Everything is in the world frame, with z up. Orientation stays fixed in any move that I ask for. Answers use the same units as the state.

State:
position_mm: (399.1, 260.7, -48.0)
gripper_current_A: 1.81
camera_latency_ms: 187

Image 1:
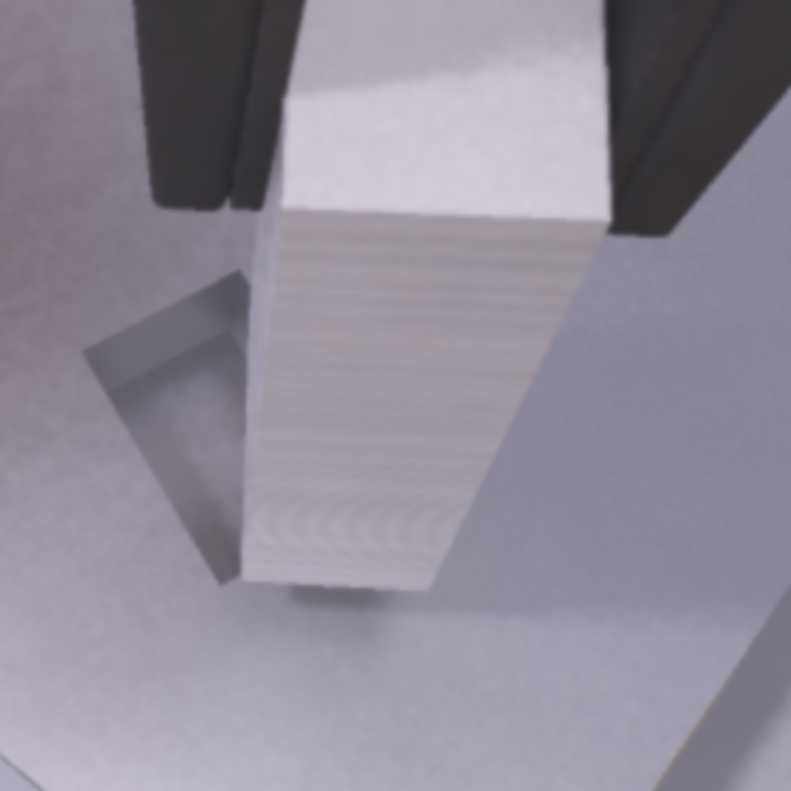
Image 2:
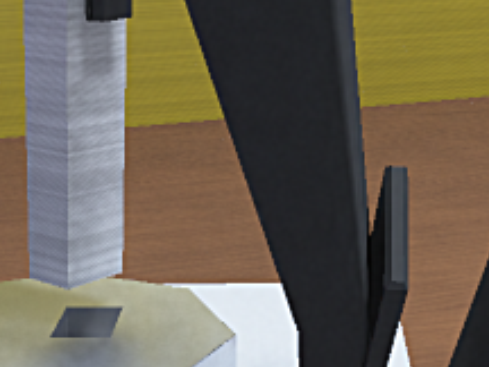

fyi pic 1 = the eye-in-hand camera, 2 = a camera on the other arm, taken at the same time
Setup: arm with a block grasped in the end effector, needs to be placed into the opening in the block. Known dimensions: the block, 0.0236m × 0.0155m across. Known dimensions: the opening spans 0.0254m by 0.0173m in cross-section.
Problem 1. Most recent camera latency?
187 ms
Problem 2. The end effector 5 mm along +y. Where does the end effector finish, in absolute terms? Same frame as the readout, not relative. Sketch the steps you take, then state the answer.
Now at (399.1, 260.7, -48.0)
Move by (0.0, 5.0, 0.0)
x: 399.1 + 0.0 = 399.1
y: 260.7 + 5.0 = 265.7
z: -48.0 + 0.0 = -48.0
Answer: (399.1, 265.7, -48.0)
